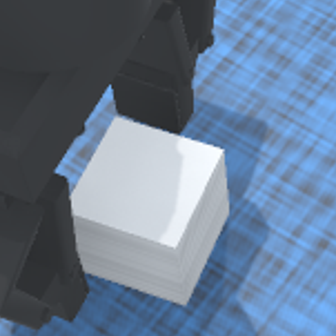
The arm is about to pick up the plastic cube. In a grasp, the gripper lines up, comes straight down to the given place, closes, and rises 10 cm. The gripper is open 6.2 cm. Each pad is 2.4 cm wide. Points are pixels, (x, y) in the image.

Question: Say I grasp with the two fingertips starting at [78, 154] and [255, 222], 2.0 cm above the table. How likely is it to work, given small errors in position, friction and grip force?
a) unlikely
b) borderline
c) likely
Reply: c
